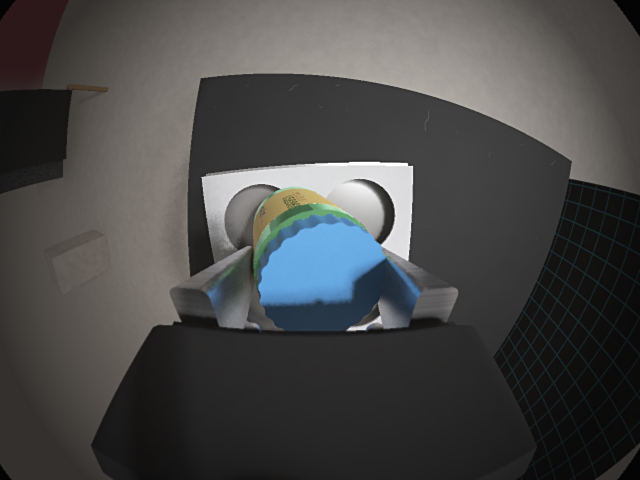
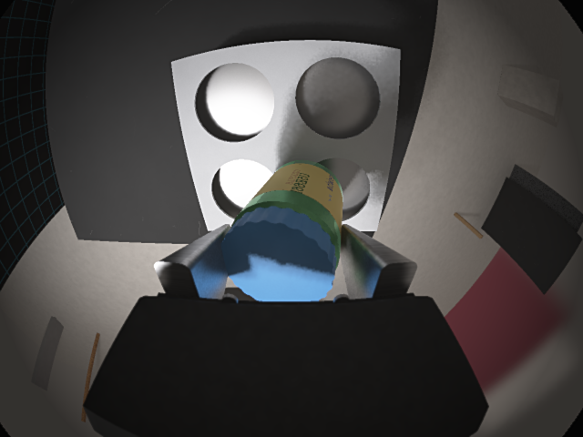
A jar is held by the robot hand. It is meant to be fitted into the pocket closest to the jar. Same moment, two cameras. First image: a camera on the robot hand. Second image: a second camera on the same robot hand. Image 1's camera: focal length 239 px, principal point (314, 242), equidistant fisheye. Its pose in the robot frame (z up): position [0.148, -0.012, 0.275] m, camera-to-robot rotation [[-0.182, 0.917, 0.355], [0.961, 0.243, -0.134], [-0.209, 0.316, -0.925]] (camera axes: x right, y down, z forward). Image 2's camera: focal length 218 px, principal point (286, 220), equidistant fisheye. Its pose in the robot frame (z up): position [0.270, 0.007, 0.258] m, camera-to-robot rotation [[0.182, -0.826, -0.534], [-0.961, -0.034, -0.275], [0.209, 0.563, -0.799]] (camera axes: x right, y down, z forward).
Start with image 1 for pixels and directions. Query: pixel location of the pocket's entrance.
(261, 223)
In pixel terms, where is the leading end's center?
(294, 226)
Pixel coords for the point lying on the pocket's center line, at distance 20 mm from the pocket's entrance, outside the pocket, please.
(257, 230)
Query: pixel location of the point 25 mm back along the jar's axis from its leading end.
(300, 239)
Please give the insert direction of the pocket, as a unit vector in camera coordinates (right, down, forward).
[-0.06, -0.31, 0.95]
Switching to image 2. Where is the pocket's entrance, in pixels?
(334, 192)
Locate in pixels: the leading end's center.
(304, 195)
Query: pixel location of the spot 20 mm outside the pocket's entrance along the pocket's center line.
(338, 206)
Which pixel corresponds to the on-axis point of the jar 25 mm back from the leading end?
(298, 211)
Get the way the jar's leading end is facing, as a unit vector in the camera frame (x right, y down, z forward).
[0.24, -0.52, 0.82]
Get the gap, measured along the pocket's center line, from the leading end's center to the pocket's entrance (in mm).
8.5
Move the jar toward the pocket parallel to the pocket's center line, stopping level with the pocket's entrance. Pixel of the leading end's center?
(304, 190)
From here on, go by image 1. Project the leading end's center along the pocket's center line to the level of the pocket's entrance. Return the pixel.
(294, 223)
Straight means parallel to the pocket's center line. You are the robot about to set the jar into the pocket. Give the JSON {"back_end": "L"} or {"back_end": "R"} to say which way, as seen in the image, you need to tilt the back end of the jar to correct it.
{"back_end": "L"}
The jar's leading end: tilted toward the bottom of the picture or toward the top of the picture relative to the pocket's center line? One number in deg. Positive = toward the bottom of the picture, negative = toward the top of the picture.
-4
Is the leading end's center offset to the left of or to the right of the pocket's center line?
Right
